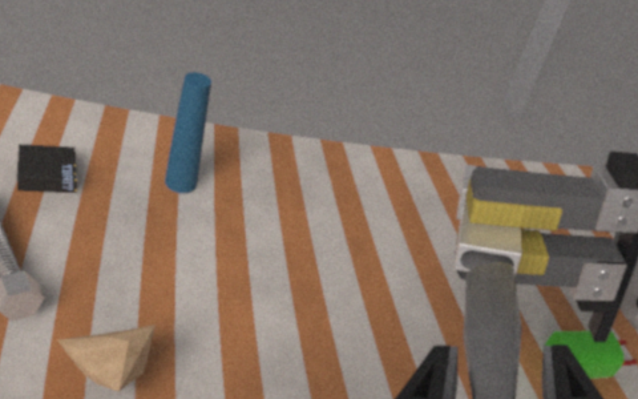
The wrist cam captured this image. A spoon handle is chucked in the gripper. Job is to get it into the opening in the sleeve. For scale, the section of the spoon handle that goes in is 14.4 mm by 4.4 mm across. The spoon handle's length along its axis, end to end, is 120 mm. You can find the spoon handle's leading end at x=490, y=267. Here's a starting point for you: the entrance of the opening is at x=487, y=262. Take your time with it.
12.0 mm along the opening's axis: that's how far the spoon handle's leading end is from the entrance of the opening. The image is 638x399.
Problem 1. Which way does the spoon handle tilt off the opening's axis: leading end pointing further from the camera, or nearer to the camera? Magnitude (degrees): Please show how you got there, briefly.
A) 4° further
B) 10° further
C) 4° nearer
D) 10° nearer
Leading end at x=490, y=267
50 mm back along its center line: x=493, y=356
If it were straight, that would be at x=483, y=382
The difference has a component of 24.8 px nearer to the camera
At about 2.99 px/mm, that's 24.8 / 2.99 = 8.3 mm
Its rear end leans asin(8.3 / 50) = 10° that way, so its leading end points further from the camera
Answer: B
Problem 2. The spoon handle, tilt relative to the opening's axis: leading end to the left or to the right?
left
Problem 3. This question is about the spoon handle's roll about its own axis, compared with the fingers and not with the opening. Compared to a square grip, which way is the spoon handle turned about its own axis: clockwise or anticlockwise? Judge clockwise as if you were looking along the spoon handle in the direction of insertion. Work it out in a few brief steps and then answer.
Across its leading end, its midline runs from x=475, y=270 to x=504, y=265
Square in the fingers, that would run from x=475, y=267 to x=504, y=267
So it's rolled about 10° anticlockwise
Answer: anticlockwise
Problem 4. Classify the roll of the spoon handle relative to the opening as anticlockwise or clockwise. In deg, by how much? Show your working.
Across its leading end, its midline runs from x=475, y=270 to x=504, y=265
Matched to the opening, that would run from x=476, y=265 to x=503, y=269
So it's rolled about 21° anticlockwise
Answer: anticlockwise, 21°
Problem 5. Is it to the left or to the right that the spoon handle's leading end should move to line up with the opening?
left
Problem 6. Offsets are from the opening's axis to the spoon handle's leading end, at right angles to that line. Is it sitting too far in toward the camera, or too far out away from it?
Too far in toward the camera
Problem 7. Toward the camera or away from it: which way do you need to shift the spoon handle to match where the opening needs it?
Away
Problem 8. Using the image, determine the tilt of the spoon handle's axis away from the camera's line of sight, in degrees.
25°
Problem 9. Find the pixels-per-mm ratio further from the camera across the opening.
2.5
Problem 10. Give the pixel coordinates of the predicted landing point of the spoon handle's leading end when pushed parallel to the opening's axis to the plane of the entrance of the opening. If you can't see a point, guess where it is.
x=491, y=246
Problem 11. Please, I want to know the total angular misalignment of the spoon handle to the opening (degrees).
10°
